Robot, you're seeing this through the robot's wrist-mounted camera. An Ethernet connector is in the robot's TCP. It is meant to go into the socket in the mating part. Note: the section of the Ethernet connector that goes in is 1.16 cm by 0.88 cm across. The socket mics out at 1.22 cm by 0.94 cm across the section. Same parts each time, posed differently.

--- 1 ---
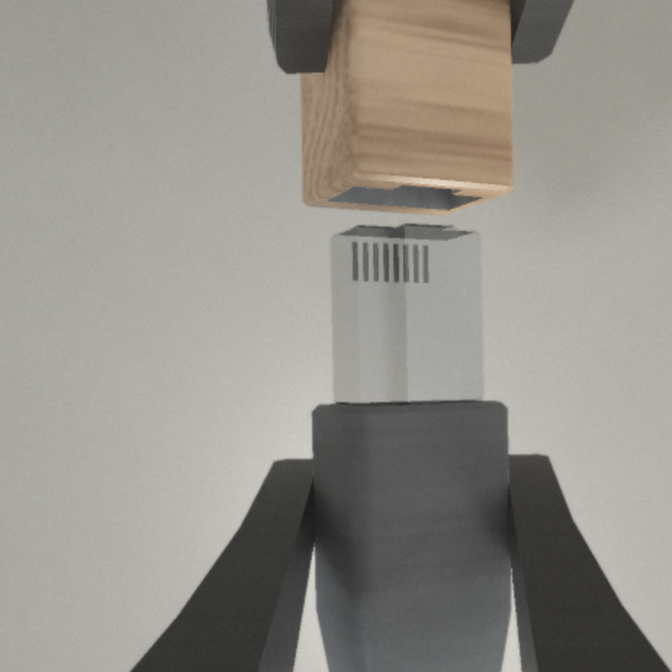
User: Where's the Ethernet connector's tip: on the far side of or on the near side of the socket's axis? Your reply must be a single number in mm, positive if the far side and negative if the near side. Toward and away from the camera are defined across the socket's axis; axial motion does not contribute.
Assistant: +0.1
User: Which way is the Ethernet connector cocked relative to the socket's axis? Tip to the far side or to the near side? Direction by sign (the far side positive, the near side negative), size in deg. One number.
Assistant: 0
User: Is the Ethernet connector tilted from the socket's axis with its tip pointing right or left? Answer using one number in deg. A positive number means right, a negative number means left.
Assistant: 0
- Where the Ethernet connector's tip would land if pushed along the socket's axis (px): [404, 199]

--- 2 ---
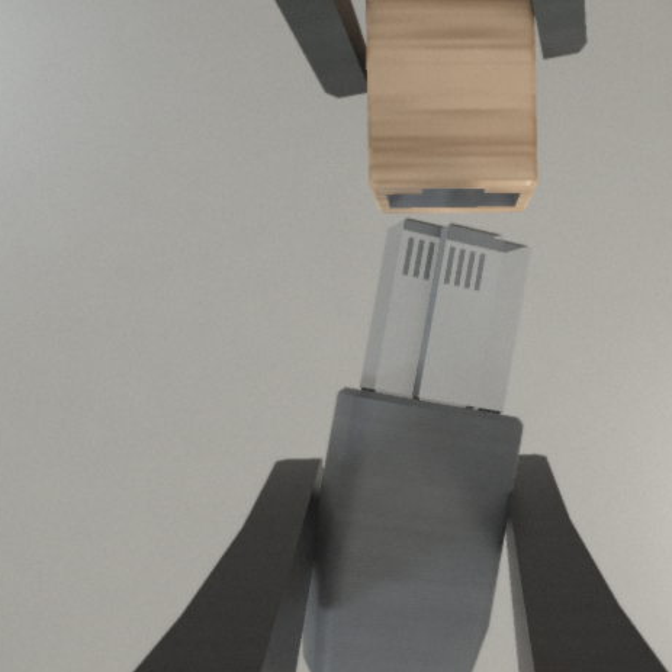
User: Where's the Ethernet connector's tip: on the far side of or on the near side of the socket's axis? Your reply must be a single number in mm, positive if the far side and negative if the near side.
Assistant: -4.2
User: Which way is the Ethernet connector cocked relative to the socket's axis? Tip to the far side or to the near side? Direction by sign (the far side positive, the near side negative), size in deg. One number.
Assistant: +2
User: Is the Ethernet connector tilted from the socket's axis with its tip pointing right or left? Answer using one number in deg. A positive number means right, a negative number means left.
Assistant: +11
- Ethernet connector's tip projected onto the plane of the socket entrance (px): [458, 192]

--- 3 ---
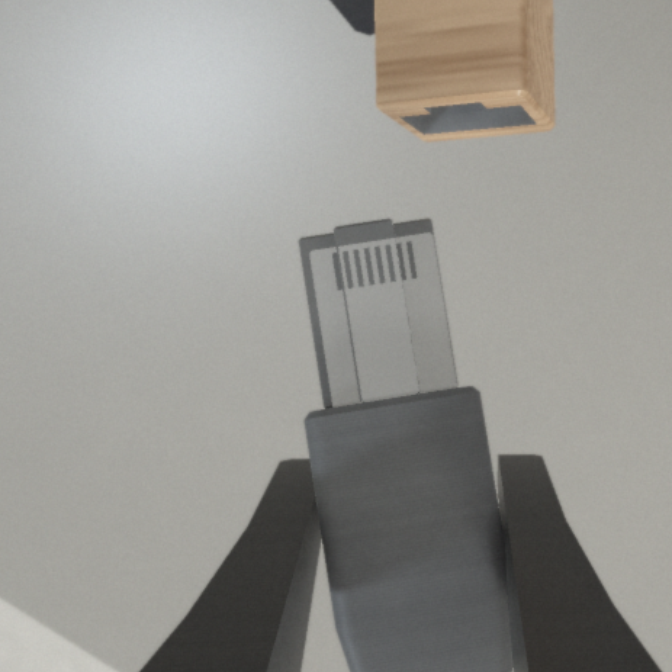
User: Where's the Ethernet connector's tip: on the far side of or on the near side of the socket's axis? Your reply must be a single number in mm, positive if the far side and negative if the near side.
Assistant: -8.4
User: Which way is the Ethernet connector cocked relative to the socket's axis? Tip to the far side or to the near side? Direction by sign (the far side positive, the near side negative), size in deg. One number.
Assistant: +3
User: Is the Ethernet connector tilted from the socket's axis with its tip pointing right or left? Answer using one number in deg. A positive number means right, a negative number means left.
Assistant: -8
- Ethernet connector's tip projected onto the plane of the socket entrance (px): [365, 95]

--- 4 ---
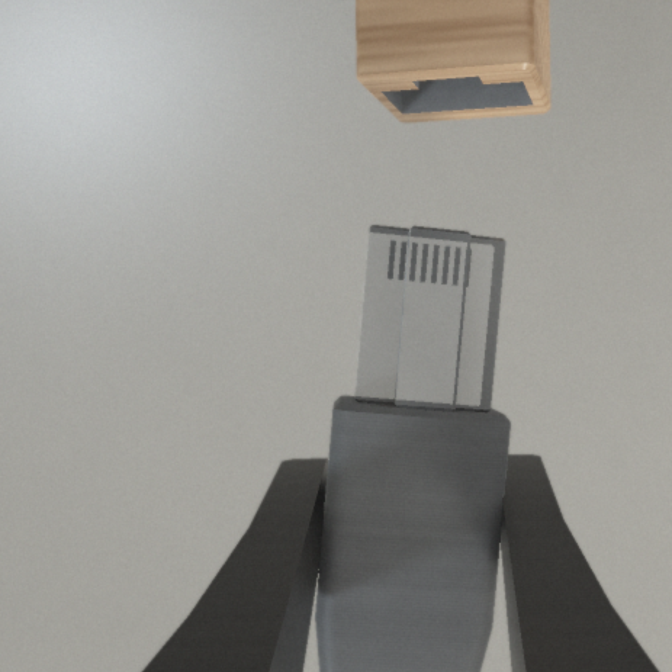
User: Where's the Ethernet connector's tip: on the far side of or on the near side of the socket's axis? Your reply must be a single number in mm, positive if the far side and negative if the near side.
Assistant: +0.6
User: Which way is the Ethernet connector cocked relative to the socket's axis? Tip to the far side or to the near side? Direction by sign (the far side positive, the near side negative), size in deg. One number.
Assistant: -2
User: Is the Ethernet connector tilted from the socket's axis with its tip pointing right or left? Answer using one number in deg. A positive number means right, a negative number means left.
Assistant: +6
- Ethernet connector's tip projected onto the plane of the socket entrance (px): [432, 100]

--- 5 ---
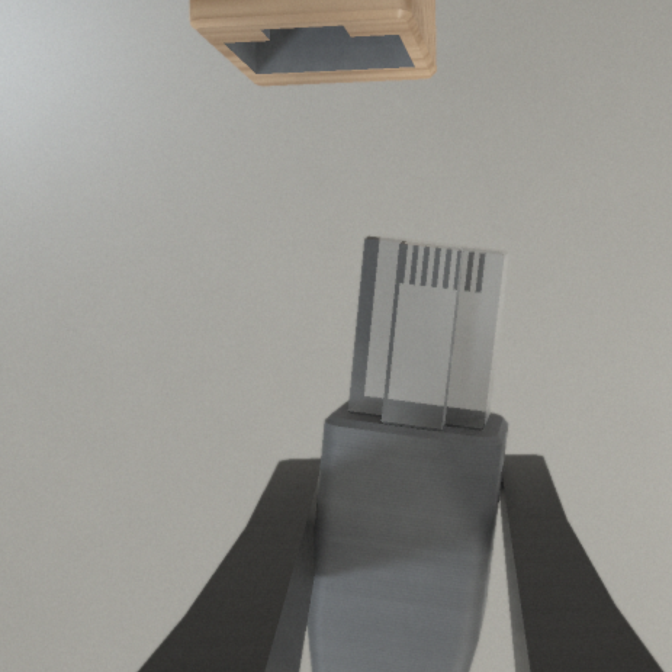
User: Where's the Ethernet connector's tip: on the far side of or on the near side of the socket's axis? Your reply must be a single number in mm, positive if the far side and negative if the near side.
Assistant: +12.0
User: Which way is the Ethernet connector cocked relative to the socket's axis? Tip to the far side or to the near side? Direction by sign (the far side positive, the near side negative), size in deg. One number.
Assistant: -9
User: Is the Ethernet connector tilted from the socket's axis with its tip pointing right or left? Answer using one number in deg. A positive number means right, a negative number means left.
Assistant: +7
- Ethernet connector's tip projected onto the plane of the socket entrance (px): [437, 102]
